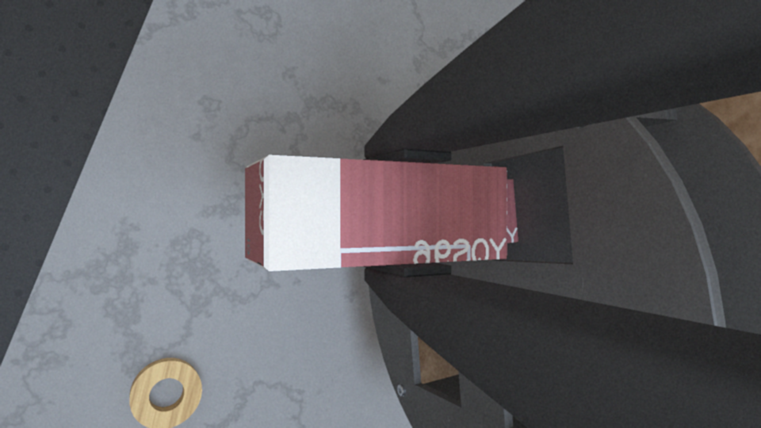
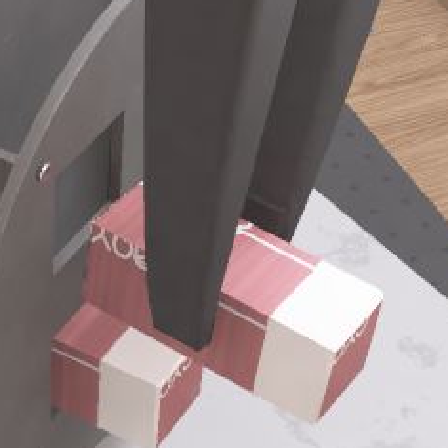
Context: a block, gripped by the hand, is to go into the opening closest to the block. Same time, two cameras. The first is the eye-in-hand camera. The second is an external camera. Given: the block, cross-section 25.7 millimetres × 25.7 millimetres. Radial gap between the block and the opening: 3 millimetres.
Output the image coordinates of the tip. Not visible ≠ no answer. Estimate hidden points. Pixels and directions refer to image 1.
(480, 213)
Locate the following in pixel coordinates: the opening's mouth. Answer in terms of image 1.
(523, 208)
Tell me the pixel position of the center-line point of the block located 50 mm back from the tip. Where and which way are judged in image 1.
(325, 213)
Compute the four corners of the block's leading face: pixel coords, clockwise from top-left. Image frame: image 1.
(457, 176), (506, 170), (506, 255), (457, 249)
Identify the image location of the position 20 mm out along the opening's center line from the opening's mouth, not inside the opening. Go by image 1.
(470, 212)
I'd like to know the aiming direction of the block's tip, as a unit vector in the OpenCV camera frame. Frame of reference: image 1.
[0.90, 0.00, 0.43]
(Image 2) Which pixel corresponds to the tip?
(114, 234)
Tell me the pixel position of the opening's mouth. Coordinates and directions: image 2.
(88, 192)
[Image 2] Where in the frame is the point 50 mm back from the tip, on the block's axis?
(284, 325)
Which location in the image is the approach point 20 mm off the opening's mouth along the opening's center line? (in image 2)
(158, 222)
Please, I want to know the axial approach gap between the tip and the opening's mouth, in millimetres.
7.7 mm
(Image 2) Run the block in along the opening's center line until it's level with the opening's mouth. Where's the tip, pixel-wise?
(88, 223)
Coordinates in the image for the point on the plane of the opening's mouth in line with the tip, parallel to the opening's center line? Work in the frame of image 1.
(499, 211)
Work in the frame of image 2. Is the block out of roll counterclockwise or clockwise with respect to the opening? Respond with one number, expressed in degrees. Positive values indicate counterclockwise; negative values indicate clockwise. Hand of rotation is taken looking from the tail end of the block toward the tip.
-3
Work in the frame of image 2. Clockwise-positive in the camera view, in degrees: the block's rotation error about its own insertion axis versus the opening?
3°
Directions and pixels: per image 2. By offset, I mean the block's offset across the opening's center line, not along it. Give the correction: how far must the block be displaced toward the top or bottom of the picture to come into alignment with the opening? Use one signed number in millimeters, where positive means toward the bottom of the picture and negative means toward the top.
-7.1 mm
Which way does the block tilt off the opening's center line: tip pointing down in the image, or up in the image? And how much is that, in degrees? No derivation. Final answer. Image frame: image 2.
up, 4°
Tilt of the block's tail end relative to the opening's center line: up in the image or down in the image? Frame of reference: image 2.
down
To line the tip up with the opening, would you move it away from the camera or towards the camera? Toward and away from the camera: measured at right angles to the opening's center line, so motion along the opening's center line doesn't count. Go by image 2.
towards
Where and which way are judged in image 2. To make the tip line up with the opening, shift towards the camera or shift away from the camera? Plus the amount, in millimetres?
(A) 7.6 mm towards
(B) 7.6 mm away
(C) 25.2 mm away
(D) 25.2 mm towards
A
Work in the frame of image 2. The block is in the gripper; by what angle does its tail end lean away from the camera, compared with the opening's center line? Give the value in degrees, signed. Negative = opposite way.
-1
